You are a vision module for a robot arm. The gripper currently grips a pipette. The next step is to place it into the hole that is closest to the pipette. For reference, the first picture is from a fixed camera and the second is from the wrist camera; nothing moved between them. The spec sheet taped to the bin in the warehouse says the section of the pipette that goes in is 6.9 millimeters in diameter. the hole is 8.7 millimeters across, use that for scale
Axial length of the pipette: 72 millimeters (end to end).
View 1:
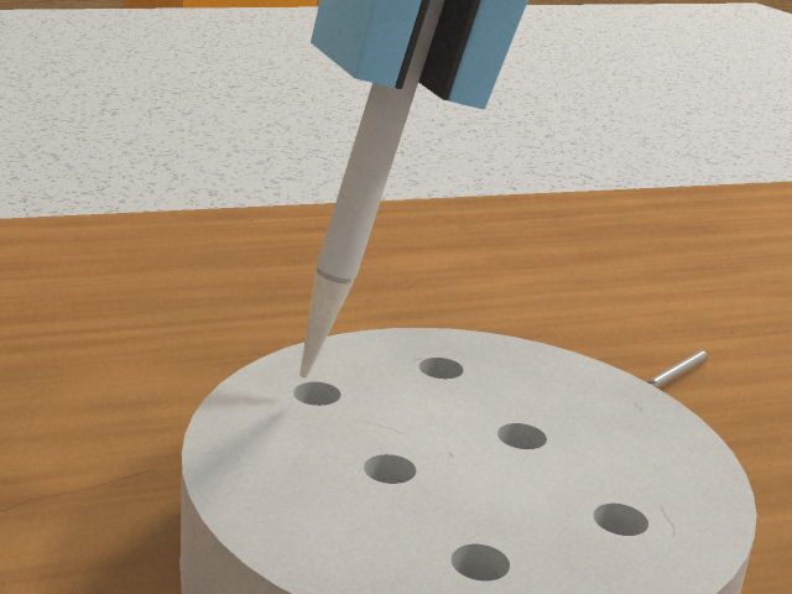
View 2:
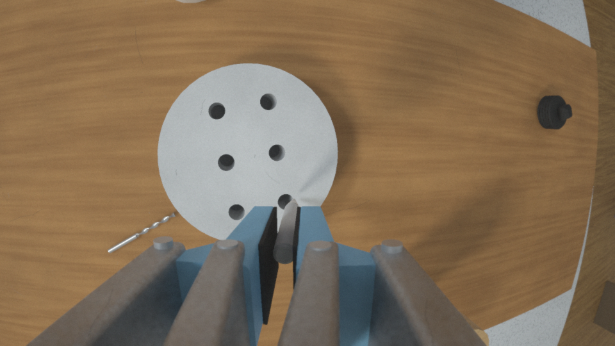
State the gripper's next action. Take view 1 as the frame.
Tilt the pipette's tail end 13° left and 4° towards the camera, pivoting on its leading end. Shift the pipette 2.6 mm right and 3.2 mm away from the camera. Then push it straight in.
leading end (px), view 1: (303, 376)
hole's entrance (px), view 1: (317, 393)
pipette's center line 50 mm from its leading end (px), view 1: (387, 109)
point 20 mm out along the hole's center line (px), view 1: (323, 293)
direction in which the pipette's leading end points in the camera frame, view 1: [-0.30, 0.90, 0.31]
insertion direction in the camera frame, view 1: [-0.08, 0.91, 0.41]
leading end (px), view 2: (294, 199)
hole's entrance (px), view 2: (285, 201)
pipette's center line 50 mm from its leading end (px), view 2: (288, 230)
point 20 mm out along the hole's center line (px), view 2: (292, 211)
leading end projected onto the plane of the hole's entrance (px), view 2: (292, 197)
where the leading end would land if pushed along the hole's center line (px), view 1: (301, 401)

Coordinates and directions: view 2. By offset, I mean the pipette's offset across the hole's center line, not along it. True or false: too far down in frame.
False

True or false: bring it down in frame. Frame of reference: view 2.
True
